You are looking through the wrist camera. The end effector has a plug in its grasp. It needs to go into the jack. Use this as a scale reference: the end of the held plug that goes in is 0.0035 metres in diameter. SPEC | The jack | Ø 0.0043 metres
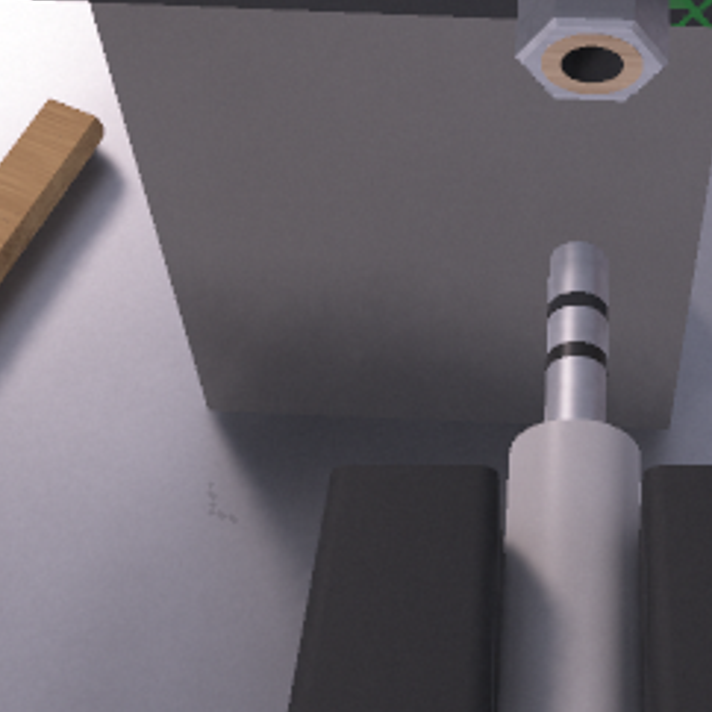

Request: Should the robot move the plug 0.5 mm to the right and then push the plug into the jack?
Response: No. Tilt the plug's rear end 8.3 deg away from the viewer, pivoting on its tip. Then make that move, and push it straight in.
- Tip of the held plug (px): [578, 253]
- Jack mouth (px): [592, 64]
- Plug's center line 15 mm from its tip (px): [574, 472]
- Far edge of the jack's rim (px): [591, 83]
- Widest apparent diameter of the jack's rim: 63 px
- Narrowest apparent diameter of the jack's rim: 37 px
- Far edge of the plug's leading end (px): [578, 265]
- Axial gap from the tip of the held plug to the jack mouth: 14.4 mm
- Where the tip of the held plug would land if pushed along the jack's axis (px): [584, 63]
